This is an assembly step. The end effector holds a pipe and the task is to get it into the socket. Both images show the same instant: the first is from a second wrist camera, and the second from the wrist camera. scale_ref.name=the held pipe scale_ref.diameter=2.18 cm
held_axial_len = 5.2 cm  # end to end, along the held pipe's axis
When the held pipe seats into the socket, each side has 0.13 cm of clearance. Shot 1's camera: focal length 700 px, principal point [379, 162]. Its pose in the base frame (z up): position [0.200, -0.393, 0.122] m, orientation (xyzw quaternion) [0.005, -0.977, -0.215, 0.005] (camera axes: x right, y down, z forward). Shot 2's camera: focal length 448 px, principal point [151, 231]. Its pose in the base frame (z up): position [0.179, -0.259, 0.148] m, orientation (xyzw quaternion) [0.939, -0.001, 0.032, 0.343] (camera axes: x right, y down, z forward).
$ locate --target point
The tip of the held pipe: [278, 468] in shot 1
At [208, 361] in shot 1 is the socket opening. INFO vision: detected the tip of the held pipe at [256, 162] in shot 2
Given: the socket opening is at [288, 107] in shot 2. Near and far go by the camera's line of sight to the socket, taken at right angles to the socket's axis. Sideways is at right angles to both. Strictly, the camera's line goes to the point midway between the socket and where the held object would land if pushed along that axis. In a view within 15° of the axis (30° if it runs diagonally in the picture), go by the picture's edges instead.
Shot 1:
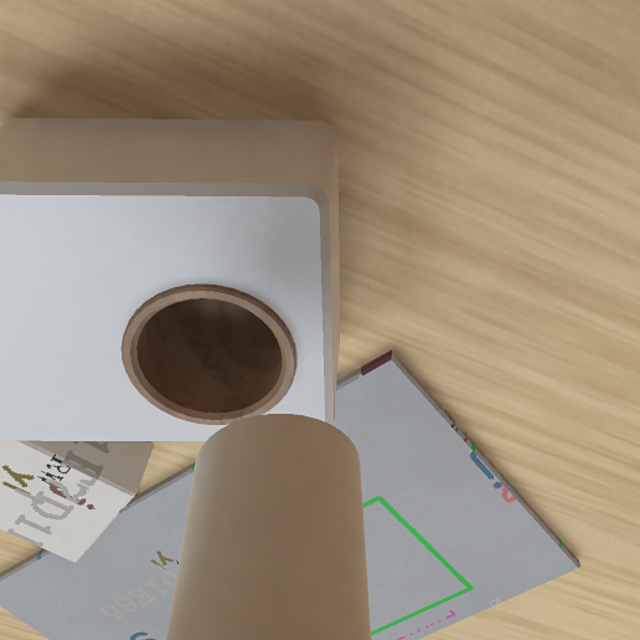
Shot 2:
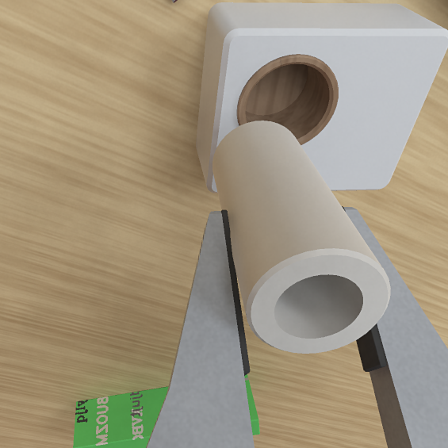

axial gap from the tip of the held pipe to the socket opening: 24.7 mm
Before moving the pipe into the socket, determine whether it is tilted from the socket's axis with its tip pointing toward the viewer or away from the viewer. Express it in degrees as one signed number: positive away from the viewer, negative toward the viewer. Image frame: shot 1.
-5
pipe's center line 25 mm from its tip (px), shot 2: [278, 215]
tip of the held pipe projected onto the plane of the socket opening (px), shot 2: [235, 118]
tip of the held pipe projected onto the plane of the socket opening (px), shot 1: [296, 346]
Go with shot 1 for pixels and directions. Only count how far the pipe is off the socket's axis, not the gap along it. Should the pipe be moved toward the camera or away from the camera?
away from the camera
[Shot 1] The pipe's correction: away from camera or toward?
Away from the camera.
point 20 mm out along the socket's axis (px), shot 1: [178, 457]
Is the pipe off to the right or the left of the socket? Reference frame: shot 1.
It's off to the right.
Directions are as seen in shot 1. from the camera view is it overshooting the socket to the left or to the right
to the right
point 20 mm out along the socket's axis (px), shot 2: [311, 141]
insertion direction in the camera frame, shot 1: [-0.01, -0.42, 0.91]
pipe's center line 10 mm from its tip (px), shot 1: [274, 541]
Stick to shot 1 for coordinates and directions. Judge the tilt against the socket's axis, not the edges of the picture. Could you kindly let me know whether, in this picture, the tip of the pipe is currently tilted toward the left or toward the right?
The tip is tilted toward the left.
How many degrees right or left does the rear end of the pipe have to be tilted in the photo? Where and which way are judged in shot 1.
6° left.
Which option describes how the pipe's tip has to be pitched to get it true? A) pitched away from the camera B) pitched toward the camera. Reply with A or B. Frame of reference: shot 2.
B
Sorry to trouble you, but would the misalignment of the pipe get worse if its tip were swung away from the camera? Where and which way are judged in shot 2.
Yes
